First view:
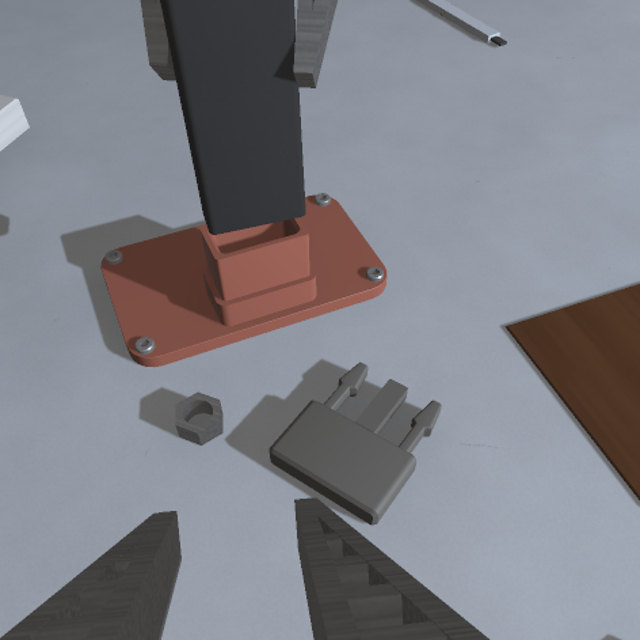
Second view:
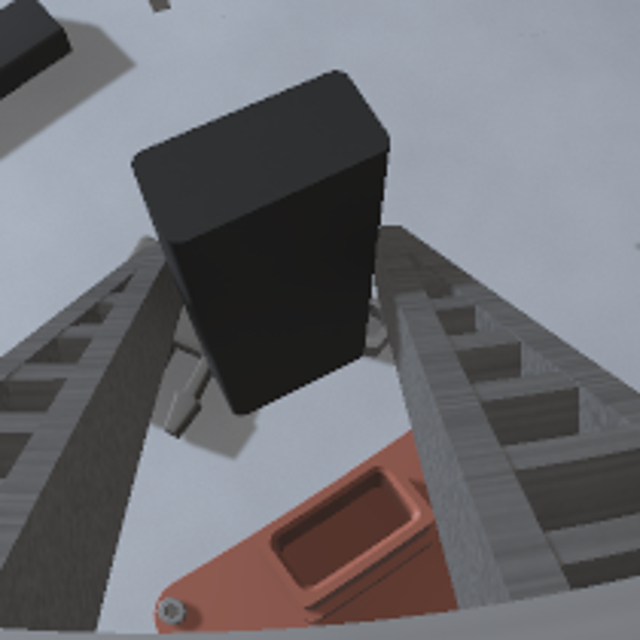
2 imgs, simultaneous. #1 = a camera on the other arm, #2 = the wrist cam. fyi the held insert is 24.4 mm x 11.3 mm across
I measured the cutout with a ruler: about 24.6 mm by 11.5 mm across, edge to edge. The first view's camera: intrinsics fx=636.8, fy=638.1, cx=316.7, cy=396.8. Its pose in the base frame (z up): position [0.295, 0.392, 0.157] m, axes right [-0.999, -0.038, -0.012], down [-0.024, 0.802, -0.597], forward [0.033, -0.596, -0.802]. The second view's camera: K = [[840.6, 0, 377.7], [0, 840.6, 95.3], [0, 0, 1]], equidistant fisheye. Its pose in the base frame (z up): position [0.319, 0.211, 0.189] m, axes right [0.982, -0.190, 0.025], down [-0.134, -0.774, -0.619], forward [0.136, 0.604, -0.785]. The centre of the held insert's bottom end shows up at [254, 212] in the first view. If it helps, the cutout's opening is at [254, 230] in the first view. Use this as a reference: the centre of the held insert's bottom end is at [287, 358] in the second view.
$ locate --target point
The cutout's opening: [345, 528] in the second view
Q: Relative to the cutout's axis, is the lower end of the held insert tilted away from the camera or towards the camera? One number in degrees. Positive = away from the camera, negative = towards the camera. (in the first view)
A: -2

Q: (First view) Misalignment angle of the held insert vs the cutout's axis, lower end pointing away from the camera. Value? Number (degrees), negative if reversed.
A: -2

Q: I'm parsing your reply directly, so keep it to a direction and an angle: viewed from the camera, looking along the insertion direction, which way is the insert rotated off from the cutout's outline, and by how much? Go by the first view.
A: clockwise 6°

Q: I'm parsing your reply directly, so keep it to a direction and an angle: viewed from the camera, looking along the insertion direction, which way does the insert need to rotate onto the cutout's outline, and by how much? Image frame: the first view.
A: counterclockwise 6°

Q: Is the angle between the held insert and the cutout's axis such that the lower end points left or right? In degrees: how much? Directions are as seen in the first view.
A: Right, 1°

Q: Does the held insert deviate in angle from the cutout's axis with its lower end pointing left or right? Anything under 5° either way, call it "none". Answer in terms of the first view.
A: none

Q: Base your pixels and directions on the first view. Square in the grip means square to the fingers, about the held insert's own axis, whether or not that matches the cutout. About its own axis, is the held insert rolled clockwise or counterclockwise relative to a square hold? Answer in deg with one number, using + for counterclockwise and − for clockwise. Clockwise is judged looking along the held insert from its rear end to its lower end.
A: 23

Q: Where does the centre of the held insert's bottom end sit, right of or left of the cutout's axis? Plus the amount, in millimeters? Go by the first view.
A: Right, 1 mm

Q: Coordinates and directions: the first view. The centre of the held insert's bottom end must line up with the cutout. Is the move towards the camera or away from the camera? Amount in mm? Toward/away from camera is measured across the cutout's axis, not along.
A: Away, 26 mm

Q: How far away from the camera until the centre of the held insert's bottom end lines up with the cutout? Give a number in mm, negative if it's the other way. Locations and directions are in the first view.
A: 26

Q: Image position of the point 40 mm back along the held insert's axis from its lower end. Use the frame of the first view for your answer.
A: [232, 41]

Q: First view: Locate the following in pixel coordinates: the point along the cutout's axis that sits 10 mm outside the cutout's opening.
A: [251, 202]

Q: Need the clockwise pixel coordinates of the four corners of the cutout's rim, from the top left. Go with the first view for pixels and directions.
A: [210, 229], [284, 209], [298, 230], [221, 252]

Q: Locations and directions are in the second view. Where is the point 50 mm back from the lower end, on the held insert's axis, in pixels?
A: [268, 218]

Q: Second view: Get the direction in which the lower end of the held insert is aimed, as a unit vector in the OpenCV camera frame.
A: [-0.05, 0.59, 0.81]

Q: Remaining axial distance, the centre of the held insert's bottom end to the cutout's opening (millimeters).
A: 26 mm

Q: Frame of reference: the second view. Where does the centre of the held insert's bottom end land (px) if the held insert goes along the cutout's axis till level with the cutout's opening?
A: [296, 404]

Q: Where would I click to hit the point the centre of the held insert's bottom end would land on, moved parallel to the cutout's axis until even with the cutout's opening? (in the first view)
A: [262, 289]
